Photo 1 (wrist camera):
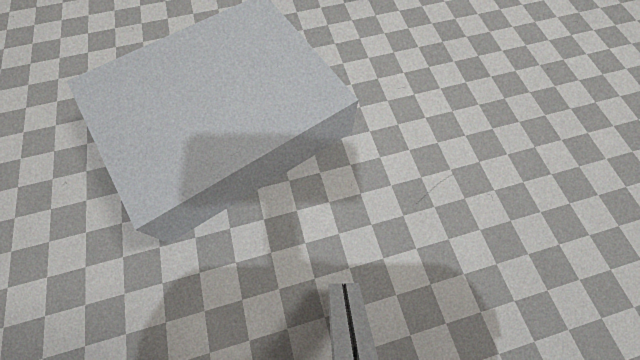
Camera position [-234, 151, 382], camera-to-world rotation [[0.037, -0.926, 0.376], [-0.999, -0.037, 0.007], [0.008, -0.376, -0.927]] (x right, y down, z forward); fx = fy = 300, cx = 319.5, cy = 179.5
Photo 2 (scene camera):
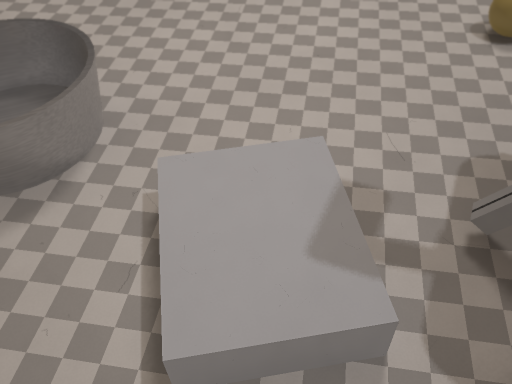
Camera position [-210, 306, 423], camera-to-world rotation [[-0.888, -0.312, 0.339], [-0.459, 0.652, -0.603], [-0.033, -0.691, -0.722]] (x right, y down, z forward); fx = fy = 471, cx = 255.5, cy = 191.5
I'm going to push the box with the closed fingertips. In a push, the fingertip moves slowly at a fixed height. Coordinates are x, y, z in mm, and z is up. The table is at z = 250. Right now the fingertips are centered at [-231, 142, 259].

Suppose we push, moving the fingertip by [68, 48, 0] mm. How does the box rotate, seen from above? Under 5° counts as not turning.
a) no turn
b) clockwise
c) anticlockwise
a

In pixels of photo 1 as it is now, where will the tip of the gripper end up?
[241, 136]

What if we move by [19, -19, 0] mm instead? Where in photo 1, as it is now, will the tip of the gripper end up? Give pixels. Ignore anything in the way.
[391, 246]

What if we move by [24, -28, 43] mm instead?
[457, 203]

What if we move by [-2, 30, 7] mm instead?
[261, 298]

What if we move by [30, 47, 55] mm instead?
[176, 157]
